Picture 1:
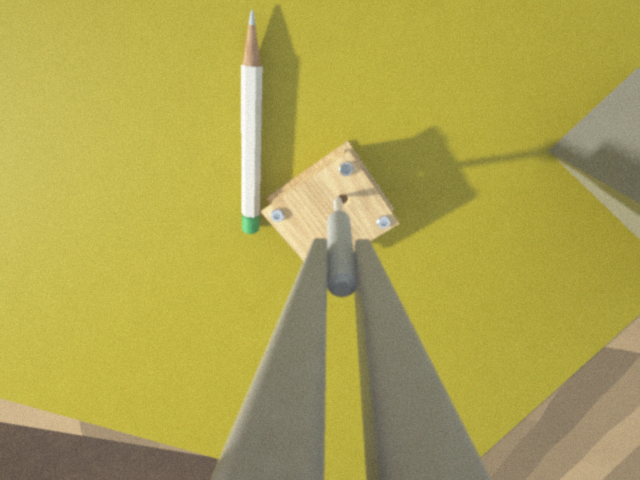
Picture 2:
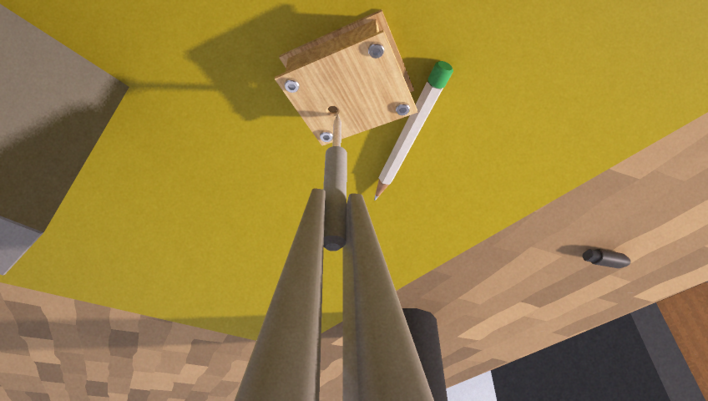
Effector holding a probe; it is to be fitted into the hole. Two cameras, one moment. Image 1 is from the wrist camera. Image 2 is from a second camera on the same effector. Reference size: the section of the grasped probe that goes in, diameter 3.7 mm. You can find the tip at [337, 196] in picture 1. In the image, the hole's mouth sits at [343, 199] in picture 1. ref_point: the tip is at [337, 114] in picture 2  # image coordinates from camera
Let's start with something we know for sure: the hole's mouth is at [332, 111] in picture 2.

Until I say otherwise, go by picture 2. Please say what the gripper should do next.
Shift the probe 2.4 mm left and 1.9 mm to the near side. Then push it straight in.
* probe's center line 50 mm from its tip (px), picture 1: [340, 250]
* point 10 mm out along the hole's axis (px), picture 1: [344, 208]
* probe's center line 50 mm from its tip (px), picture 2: [334, 197]
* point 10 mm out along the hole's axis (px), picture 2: [332, 125]
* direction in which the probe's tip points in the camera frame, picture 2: [0.00, -0.78, 0.63]
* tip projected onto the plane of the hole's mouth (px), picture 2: [337, 114]
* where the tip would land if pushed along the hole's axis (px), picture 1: [337, 196]
